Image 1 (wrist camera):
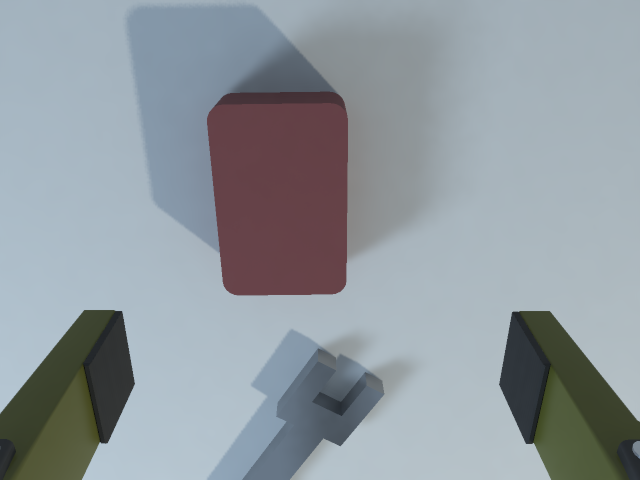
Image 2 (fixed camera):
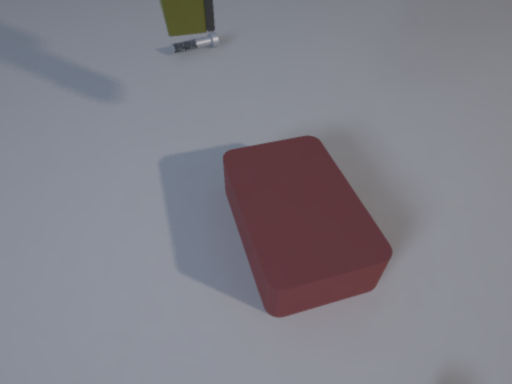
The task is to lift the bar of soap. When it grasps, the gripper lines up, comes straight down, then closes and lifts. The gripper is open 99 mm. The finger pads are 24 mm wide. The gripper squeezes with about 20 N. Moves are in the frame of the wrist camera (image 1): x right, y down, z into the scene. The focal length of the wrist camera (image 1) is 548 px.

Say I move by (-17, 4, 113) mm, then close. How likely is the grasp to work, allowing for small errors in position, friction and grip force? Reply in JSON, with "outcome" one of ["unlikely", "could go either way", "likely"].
{"outcome": "unlikely"}

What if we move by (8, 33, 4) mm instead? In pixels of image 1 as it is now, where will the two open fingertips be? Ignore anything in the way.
(166, 466) and (530, 466)
